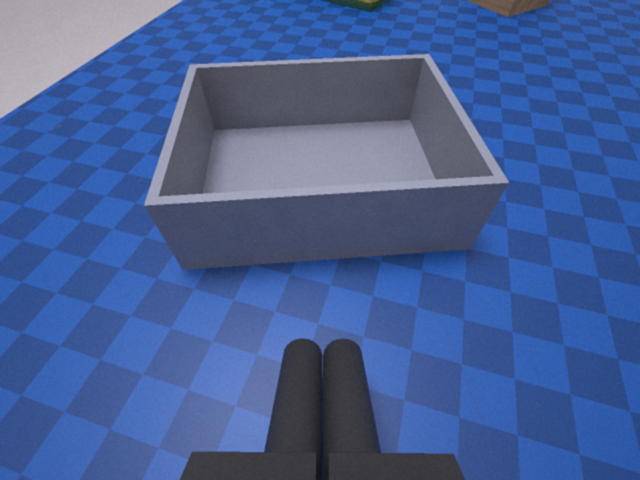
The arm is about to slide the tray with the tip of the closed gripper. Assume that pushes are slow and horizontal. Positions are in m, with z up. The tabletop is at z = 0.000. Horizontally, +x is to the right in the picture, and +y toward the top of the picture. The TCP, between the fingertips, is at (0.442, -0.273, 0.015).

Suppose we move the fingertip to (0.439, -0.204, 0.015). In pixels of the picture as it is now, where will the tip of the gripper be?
(316, 206)

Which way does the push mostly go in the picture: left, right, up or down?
up

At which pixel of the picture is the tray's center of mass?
(319, 159)

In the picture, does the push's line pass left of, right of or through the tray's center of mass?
Through it

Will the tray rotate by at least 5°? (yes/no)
no

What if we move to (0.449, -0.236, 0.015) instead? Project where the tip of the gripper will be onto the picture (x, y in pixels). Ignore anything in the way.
(342, 267)
